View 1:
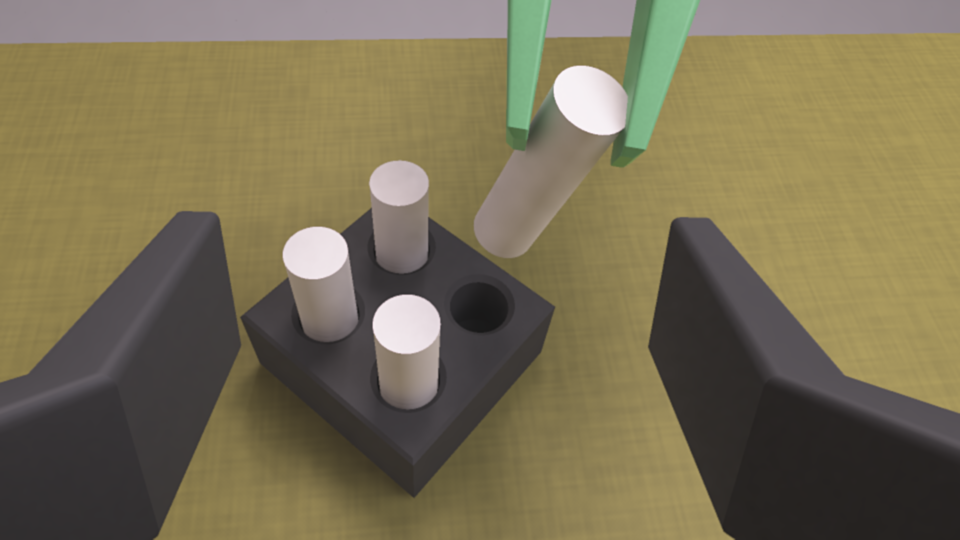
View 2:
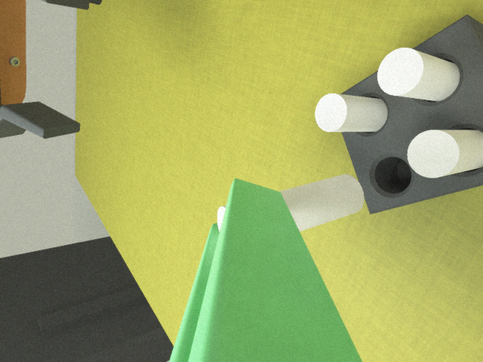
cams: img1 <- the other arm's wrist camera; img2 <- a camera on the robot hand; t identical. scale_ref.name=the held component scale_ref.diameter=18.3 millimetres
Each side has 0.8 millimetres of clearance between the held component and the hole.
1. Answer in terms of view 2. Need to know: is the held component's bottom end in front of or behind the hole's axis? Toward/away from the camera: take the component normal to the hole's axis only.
Behind
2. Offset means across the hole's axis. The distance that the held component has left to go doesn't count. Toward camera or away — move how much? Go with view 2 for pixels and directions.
1.1 mm toward the camera.
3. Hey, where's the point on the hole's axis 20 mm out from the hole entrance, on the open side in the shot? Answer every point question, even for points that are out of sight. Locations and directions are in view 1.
[484, 271]
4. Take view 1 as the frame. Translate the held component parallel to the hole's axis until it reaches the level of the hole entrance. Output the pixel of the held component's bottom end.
[491, 298]
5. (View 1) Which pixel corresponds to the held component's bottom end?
[502, 231]
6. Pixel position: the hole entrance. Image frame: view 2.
[390, 175]
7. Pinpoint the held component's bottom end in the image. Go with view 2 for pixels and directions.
[350, 193]
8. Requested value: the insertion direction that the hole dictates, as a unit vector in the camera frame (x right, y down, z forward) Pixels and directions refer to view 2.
[0.77, -0.10, 0.63]
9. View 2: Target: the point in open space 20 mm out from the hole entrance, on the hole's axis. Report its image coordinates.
[370, 179]
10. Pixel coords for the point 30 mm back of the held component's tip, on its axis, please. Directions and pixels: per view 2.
[296, 209]
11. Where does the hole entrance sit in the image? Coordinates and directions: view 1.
[479, 303]
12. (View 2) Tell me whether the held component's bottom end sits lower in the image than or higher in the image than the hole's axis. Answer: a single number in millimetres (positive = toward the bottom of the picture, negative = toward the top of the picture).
+4.7
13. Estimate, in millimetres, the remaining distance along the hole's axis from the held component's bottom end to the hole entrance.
38.0 mm
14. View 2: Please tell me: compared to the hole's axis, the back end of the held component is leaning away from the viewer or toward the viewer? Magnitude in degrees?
Away, 14.4°
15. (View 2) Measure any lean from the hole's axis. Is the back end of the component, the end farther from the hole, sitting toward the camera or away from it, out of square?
Away from it
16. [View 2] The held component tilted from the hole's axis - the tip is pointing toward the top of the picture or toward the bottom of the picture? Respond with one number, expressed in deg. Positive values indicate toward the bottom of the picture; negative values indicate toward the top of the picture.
-3.9
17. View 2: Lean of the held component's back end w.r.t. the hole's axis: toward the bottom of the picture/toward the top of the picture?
Down
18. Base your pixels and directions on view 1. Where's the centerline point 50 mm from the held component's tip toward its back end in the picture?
[570, 132]
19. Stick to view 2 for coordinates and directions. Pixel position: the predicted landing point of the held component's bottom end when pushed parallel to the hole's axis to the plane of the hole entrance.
[390, 184]
